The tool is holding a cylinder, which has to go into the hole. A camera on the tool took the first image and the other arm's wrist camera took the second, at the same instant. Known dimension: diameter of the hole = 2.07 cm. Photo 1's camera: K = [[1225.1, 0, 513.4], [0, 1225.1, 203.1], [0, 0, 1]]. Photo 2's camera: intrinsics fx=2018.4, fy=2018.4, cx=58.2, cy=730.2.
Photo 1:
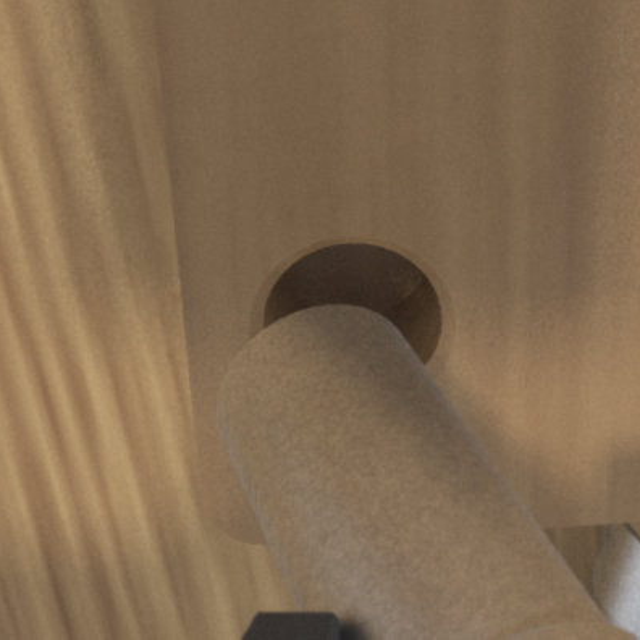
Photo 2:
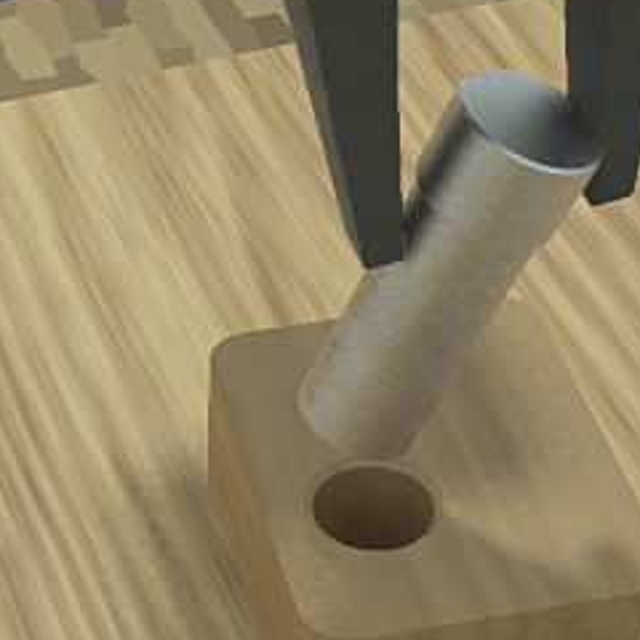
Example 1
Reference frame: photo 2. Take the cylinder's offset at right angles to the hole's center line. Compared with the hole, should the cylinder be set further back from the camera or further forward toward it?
Further forward
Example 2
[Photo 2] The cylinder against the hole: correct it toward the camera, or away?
toward the camera
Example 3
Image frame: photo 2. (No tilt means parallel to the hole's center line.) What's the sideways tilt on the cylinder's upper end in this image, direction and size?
Right, 20°
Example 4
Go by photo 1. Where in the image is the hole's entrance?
(353, 329)
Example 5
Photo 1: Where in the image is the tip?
(317, 392)
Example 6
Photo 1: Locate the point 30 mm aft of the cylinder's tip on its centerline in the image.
(434, 597)
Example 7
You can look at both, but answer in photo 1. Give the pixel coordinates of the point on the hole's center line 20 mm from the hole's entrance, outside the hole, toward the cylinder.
(354, 425)
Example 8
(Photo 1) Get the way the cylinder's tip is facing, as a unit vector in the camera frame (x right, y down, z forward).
[-0.45, -0.44, 0.78]
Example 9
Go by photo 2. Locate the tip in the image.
(356, 415)
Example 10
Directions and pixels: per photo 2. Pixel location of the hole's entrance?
(374, 501)
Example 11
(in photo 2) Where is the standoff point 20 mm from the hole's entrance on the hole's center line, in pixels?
(383, 411)
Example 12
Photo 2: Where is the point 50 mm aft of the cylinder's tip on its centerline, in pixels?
(500, 171)
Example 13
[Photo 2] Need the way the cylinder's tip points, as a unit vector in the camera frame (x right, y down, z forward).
[-0.31, 0.59, 0.75]
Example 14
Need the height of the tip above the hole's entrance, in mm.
17.7 mm
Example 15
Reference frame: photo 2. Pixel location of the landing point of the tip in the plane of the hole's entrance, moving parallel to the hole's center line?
(349, 494)
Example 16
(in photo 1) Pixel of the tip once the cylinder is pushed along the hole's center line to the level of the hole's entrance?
(320, 310)
